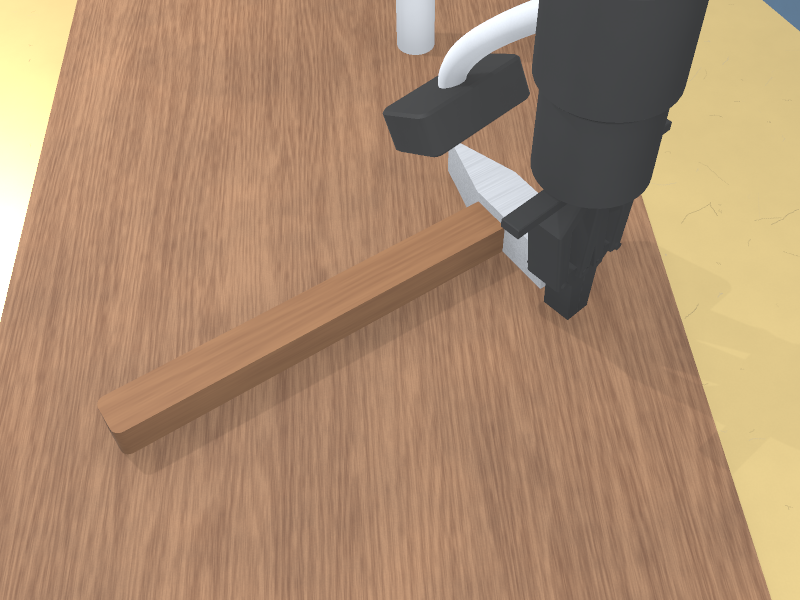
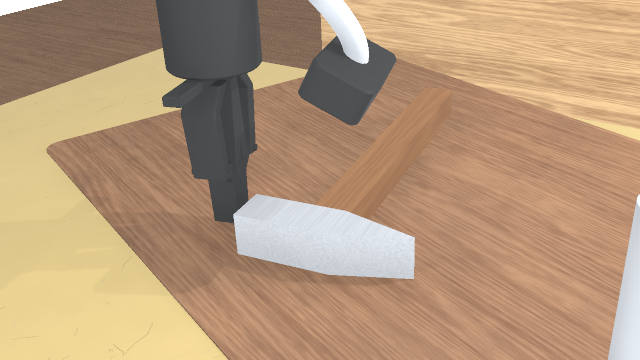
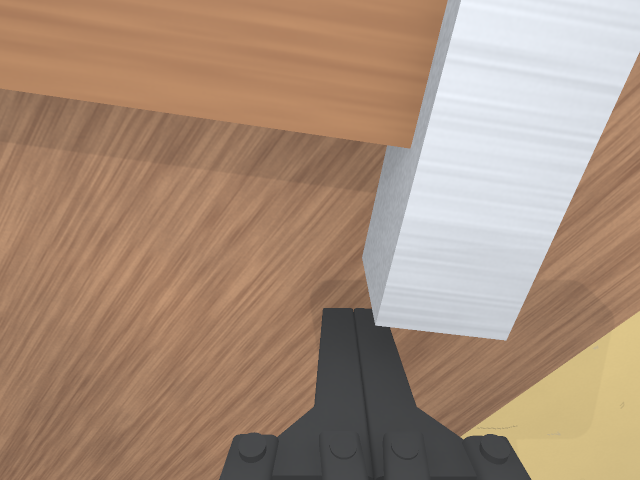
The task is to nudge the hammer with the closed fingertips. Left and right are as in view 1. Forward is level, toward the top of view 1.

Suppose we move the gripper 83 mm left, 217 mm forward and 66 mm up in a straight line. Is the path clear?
No
